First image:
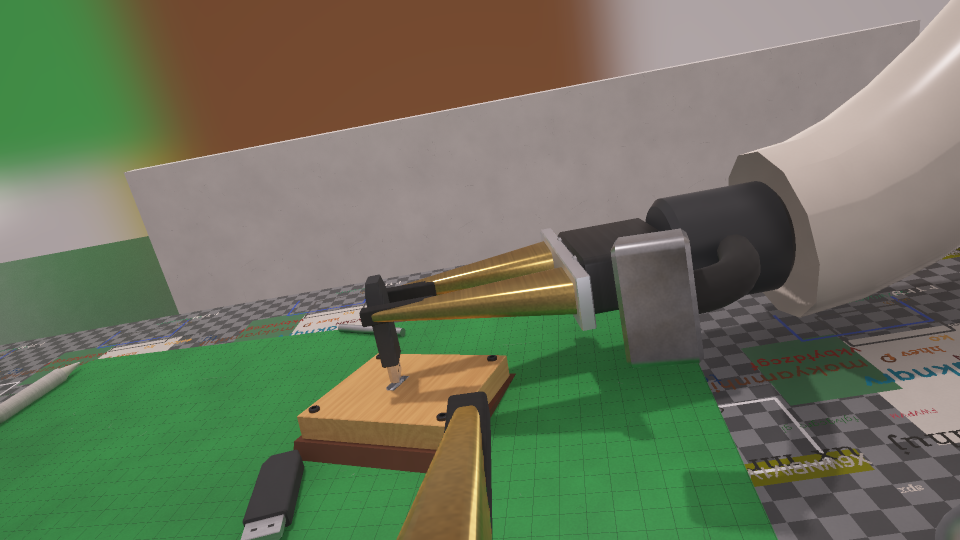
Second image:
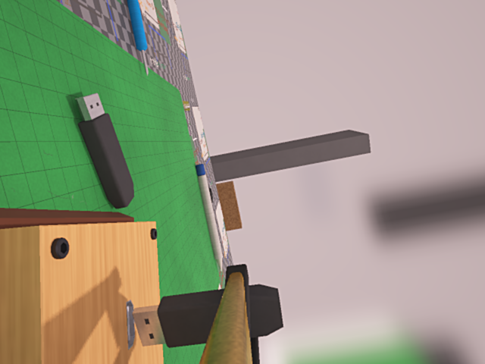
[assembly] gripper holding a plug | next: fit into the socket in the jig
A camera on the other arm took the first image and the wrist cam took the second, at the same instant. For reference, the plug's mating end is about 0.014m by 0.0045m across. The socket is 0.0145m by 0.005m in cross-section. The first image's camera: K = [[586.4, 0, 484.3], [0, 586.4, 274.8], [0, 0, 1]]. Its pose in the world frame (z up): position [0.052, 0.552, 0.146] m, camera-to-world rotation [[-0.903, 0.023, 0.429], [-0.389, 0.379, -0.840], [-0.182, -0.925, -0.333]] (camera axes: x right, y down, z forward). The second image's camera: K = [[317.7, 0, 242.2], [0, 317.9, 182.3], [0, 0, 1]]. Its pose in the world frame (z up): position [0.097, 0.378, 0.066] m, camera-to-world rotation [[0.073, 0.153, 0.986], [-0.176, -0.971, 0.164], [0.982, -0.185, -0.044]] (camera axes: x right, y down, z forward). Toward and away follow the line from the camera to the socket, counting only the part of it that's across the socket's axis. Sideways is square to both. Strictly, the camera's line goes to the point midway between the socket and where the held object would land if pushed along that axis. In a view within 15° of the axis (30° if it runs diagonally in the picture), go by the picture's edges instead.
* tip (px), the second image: [139, 325]
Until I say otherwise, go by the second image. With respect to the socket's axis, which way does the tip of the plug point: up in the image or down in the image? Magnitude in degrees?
down, 3°
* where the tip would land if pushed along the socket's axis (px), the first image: [397, 381]
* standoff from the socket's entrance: 2.7 mm
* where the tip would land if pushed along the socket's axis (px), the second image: [131, 326]
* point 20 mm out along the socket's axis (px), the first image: [388, 343]
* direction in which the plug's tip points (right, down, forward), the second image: [-0.99, 0.14, 0.05]
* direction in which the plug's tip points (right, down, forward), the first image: [0.17, 0.94, 0.30]
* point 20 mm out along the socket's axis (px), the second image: [188, 319]
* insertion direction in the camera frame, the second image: [-0.99, 0.09, 0.06]
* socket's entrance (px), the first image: [396, 383]
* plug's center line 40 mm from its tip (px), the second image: [254, 310]
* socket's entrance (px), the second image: [130, 323]
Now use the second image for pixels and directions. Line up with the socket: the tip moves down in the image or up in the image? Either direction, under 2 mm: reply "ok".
ok
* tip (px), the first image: [396, 376]
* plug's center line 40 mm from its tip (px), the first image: [377, 298]
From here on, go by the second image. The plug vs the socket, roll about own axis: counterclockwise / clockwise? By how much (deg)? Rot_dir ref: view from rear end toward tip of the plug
counterclockwise, 25°
